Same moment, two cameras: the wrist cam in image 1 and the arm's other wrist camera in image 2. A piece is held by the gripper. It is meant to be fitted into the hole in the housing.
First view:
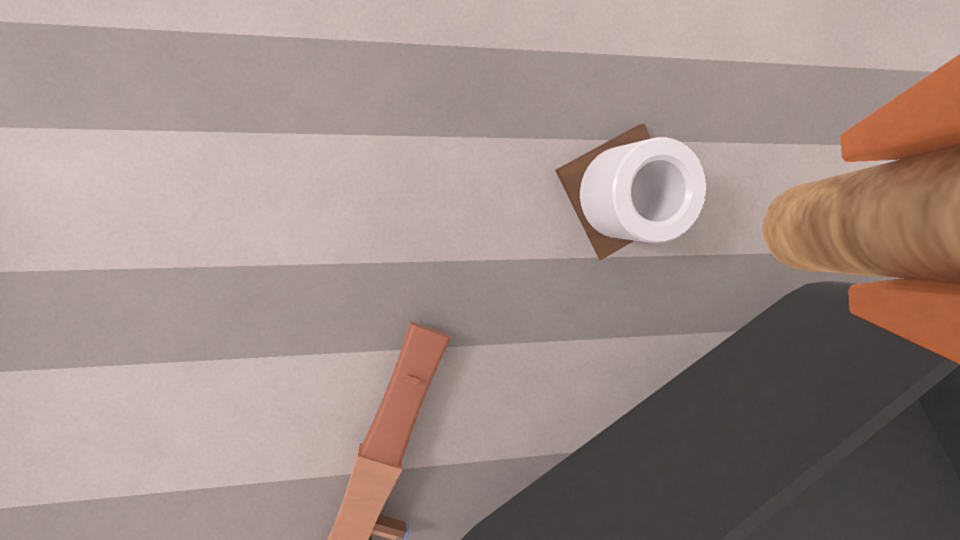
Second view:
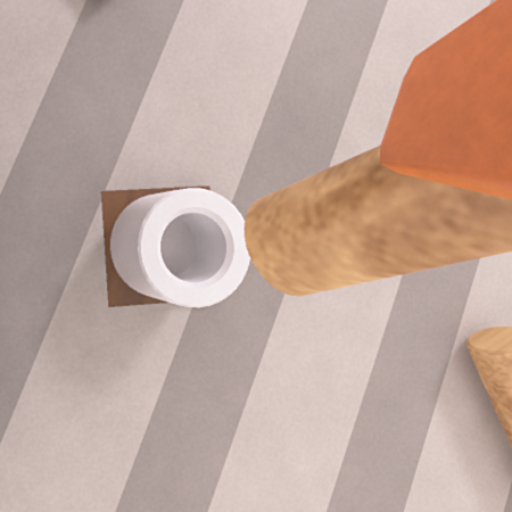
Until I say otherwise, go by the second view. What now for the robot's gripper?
Swing the piece's back end 17° down in the image and 13° towards the camera, pivoting on its tip. Move the piece 0.8 mm down in the image and 5.9 mm away from the camera. Then push it straight in.
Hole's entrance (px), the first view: [661, 191]
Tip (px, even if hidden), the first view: [806, 227]
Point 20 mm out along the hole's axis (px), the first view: [738, 187]
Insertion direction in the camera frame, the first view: [-0.21, -0.14, 0.97]
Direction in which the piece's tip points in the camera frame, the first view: [0.15, -0.05, 0.99]
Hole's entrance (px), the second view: [196, 247]
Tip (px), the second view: [280, 246]
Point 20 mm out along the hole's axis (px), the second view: [267, 251]
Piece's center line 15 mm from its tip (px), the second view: [416, 202]
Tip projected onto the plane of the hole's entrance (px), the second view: [164, 241]
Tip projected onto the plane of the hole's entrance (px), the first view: [666, 220]
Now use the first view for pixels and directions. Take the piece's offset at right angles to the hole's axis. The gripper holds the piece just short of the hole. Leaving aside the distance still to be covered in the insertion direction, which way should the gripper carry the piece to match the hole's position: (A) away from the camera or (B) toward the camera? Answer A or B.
B
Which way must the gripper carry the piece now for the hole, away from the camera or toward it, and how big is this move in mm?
Toward the camera, 1.4 mm.
